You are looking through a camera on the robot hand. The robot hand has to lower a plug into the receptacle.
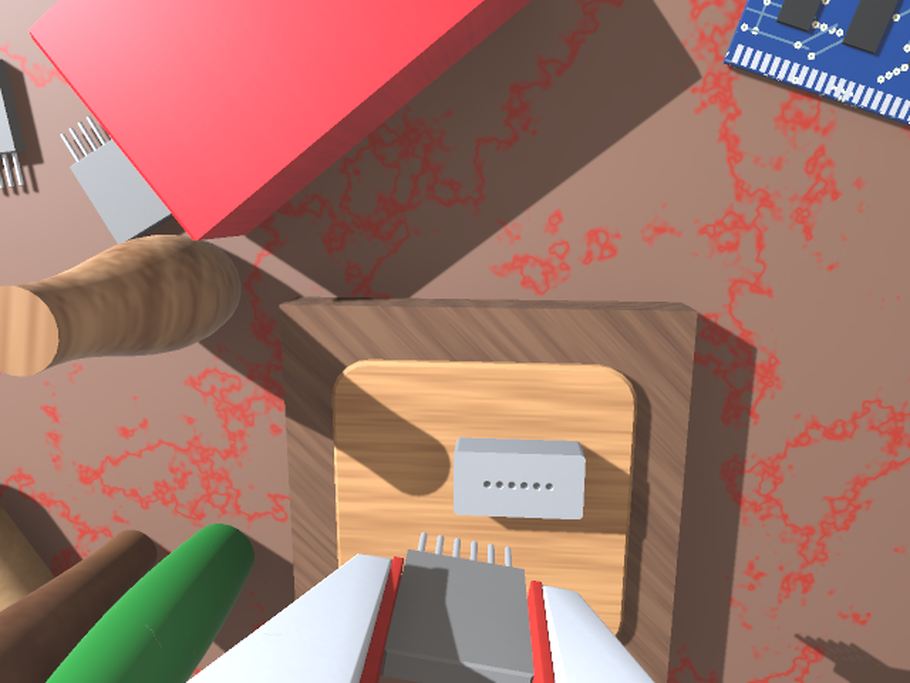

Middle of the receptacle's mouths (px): (518, 485)
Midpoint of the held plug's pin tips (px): (465, 542)
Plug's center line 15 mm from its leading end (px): (461, 603)
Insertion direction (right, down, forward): [0.08, -0.21, 0.98]
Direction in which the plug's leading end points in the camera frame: [0.05, -0.21, 0.98]
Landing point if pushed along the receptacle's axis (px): (476, 452)
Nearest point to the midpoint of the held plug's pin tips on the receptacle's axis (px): (523, 586)
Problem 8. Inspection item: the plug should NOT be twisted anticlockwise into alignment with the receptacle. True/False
False
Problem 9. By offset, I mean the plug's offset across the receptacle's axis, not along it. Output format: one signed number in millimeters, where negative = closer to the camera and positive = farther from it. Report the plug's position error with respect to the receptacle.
-6.8
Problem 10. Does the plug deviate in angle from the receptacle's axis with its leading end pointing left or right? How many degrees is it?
1.4° left
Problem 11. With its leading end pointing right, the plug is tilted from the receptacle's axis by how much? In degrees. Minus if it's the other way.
-1.4
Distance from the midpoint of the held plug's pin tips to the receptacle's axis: 11.1 mm
